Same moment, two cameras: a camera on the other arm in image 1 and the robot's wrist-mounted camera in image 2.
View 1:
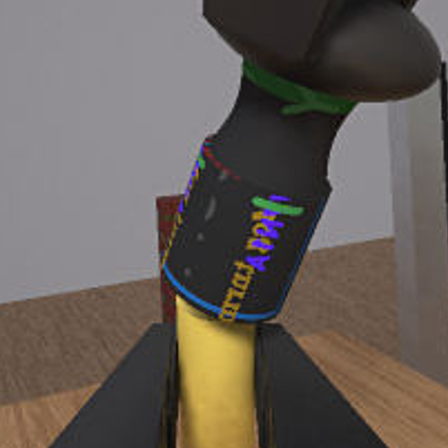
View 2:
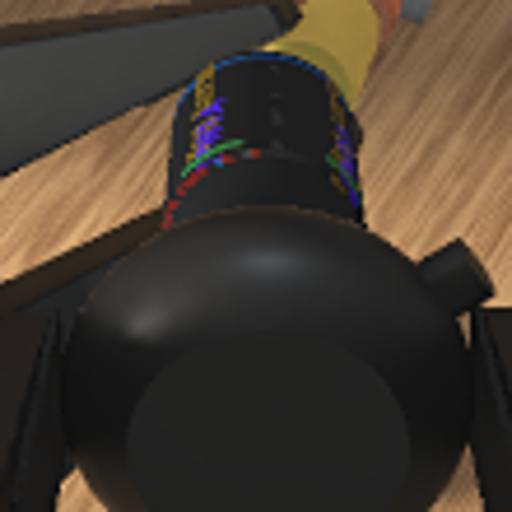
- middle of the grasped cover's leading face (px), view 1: (221, 281)
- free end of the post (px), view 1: (215, 296)
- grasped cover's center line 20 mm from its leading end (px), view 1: (258, 187)
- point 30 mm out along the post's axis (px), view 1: (214, 151)
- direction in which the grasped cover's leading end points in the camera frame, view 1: [-0.32, 0.91, 0.27]
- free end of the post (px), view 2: (296, 97)
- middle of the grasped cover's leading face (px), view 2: (262, 131)
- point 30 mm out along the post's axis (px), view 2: (264, 149)
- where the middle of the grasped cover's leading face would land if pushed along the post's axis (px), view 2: (269, 120)
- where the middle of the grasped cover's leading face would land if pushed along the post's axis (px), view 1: (221, 311)
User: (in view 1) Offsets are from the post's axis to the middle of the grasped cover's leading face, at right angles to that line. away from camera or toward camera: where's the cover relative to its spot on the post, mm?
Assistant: toward camera, 4.8 mm
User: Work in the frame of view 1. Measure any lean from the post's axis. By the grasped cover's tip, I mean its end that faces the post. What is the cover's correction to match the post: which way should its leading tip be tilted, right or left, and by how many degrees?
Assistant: Right, 19 degrees
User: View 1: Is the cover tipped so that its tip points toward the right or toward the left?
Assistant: Its tip points toward the left.
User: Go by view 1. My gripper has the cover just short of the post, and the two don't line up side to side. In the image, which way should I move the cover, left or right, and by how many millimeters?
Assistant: Left, 1.1 mm
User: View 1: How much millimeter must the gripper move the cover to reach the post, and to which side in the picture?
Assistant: 1.1 mm to the left
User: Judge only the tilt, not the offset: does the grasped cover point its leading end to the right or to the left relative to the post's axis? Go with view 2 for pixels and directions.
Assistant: left
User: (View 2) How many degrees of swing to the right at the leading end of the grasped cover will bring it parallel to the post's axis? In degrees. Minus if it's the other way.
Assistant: 9
